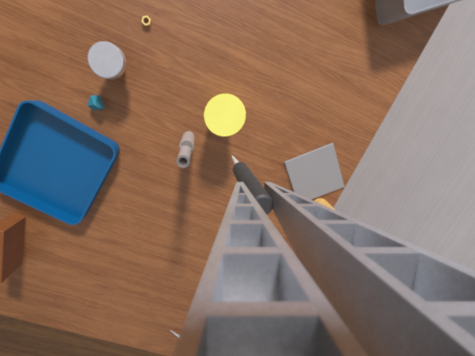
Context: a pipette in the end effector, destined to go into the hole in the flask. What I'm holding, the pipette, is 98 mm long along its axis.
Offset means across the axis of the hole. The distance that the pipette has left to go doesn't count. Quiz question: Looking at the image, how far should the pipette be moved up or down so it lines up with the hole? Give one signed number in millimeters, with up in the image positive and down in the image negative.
-4.7 mm

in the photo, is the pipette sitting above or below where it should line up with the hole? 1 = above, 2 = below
1

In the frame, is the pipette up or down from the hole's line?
It's up from the line in the frame.

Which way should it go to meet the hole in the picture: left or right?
Left
